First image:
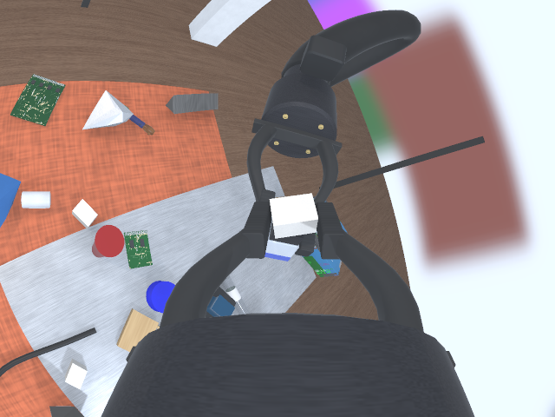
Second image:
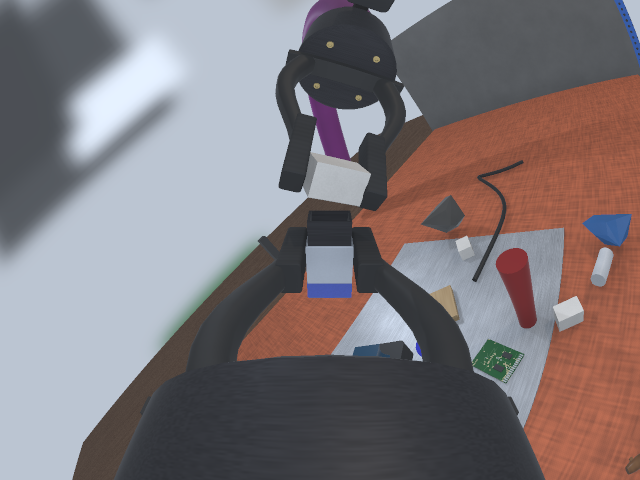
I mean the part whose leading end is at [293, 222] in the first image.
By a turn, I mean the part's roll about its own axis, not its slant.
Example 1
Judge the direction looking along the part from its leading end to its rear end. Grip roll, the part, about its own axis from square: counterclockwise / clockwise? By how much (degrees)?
10° clockwise
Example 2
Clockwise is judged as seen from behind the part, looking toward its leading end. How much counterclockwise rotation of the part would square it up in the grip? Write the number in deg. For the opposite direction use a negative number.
-10
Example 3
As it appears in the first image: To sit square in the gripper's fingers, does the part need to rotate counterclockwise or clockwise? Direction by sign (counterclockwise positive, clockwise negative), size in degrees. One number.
-10
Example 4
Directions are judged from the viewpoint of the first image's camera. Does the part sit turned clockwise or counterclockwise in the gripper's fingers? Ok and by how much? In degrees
10° counterclockwise
